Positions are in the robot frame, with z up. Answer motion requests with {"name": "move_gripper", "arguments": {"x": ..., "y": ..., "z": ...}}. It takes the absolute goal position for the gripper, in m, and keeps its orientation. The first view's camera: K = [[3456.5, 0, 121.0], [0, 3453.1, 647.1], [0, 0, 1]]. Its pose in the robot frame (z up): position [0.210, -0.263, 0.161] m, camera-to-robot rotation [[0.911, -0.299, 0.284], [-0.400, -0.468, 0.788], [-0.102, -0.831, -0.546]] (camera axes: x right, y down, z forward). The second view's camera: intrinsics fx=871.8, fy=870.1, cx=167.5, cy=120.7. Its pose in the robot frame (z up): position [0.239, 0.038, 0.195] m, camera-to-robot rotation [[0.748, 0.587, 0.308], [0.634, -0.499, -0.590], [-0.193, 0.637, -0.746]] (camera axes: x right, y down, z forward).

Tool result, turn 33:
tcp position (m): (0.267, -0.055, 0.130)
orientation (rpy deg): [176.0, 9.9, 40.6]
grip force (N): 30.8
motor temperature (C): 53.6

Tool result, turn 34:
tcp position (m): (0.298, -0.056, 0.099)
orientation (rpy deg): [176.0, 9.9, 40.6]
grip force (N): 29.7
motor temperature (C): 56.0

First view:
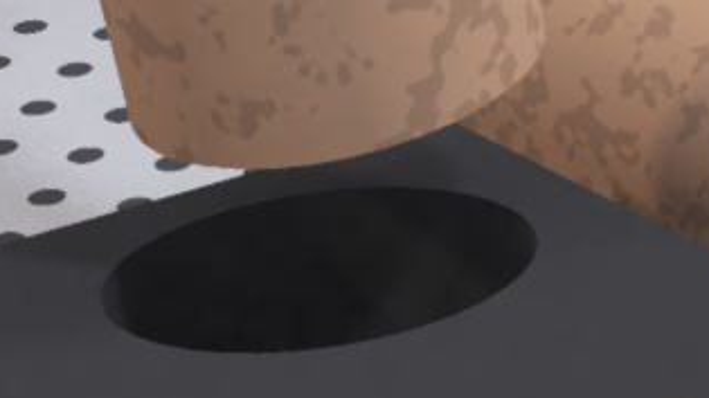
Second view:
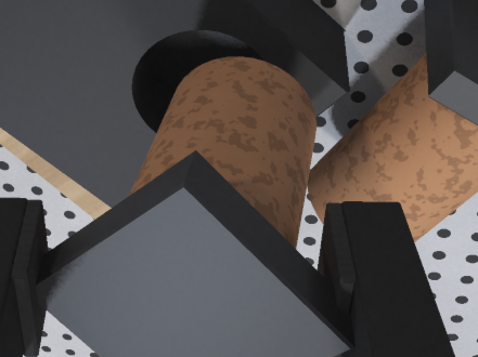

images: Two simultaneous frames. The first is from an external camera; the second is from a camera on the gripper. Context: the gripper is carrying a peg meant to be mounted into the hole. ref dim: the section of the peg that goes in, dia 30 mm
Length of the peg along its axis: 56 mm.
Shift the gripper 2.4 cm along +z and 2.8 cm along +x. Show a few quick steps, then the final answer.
Now at (0.298, -0.056, 0.099)
Move by (0.028, 0.000, 0.024)
x: 0.298 + 0.028 = 0.326
y: -0.056 + 0.000 = -0.056
z: 0.099 + 0.024 = 0.123
Final answer: {"name": "move_gripper", "arguments": {"x": 0.326, "y": -0.056, "z": 0.123}}
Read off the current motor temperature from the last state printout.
56.0 C
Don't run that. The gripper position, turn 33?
(0.267, -0.055, 0.130)
